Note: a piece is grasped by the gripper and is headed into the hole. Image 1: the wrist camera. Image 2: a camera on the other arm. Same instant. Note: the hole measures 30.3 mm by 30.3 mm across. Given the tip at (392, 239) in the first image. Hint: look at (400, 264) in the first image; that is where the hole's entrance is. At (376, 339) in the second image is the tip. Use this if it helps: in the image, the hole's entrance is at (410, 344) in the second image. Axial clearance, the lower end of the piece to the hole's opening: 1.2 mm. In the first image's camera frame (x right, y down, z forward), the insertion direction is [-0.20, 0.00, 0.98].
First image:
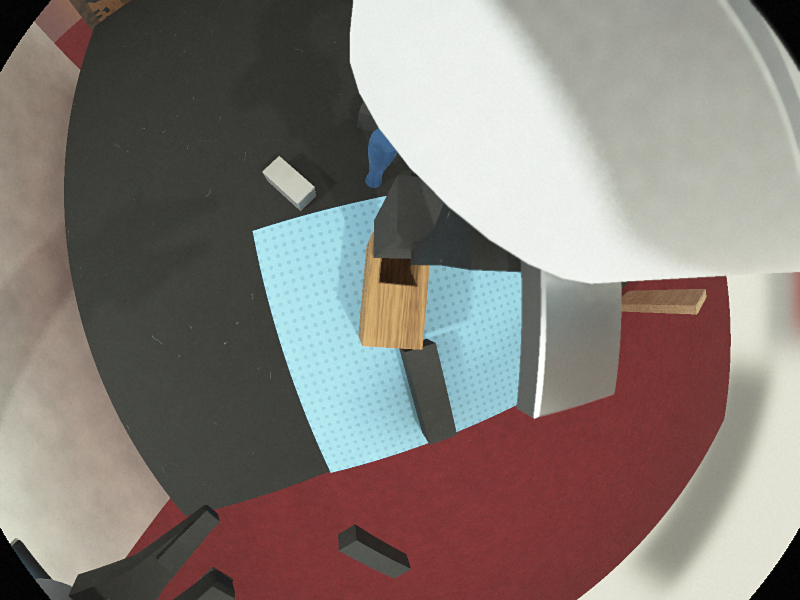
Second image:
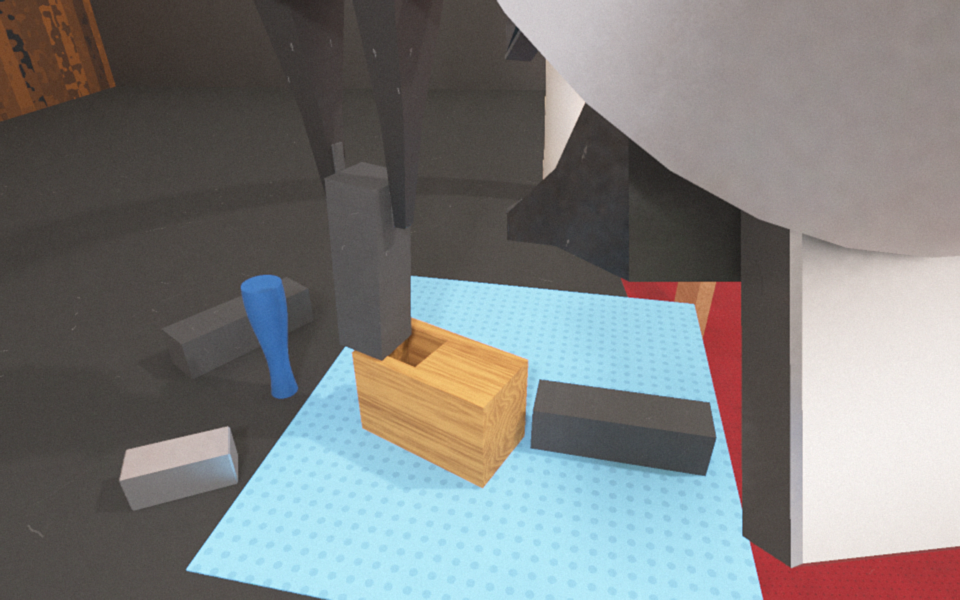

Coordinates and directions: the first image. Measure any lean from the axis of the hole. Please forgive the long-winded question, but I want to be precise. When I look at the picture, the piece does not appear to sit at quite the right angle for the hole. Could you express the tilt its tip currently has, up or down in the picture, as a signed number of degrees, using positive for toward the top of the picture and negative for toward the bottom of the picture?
+3.9°

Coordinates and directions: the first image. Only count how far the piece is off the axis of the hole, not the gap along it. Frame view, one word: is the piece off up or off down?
up

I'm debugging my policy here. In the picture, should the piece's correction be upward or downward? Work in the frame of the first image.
Downward

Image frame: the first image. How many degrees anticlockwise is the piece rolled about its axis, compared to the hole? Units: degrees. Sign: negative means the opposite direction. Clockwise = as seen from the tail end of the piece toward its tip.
+5.3

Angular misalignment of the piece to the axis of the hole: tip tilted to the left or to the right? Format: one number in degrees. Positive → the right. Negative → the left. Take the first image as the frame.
+0.2
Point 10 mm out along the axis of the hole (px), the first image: (403, 263)
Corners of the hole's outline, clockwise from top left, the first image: (383, 243), (420, 248), (417, 285), (379, 282)
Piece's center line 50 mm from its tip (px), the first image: (406, 228)
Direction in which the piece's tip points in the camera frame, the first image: [-0.19, -0.07, 0.98]
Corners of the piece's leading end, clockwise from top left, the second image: (339, 344), (370, 319), (411, 334), (382, 361)
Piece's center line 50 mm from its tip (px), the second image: (372, 265)
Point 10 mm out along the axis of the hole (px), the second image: (409, 330)
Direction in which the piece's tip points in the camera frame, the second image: [-0.06, 0.85, 0.53]
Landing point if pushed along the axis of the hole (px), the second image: (376, 341)
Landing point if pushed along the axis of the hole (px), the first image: (392, 239)

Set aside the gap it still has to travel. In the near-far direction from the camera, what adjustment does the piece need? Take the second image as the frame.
Move it nearer the camera.
